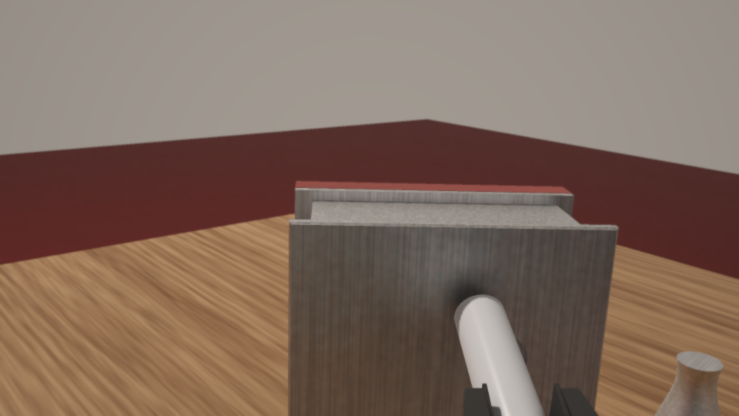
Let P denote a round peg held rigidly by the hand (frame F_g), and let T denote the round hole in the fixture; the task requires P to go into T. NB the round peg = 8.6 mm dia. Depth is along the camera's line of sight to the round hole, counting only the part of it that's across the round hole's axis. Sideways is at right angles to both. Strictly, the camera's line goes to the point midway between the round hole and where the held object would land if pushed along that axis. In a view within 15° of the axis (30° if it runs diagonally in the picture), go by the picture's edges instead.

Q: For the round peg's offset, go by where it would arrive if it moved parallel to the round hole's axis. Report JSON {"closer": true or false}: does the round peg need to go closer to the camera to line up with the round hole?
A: {"closer": false}

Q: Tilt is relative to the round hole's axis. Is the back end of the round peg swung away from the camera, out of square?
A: Yes

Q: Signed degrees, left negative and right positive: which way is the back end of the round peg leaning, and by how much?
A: -6°
